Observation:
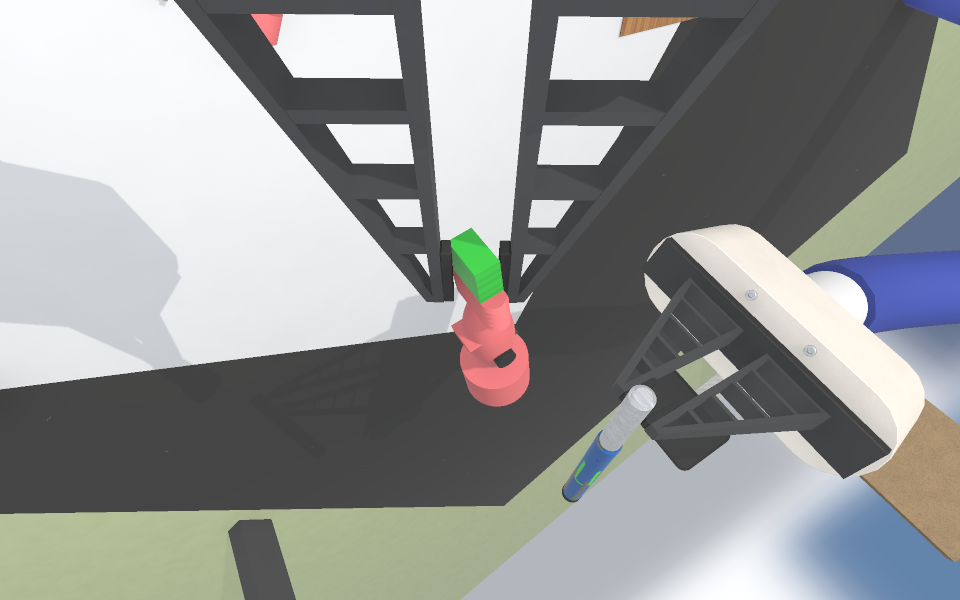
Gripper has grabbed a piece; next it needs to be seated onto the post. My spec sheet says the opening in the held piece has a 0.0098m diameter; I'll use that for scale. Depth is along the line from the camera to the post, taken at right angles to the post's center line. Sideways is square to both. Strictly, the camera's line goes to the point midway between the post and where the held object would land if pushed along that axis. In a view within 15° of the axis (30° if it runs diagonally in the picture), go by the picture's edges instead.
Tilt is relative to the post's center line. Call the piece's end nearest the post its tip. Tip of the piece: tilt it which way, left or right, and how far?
6.1° to the left

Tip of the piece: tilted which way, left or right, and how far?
6.1° to the right

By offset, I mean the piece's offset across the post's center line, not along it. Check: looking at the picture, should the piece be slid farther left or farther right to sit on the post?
Farther right

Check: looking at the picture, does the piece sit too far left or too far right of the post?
Too far left

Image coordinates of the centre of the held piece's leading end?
(497, 376)

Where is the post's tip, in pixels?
(643, 396)

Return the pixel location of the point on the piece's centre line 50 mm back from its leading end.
(481, 295)

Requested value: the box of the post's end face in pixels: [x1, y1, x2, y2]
[634, 387, 653, 404]

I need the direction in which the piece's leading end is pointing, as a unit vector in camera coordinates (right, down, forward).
[0.11, 0.52, 0.85]

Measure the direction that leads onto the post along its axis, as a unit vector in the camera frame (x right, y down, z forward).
[-0.01, 0.52, 0.86]

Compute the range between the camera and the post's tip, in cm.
18.4 cm

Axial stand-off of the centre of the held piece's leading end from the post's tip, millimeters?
3 mm

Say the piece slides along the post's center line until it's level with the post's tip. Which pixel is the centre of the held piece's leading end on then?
(497, 379)

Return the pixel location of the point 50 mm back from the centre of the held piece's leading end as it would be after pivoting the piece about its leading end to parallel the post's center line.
(505, 295)
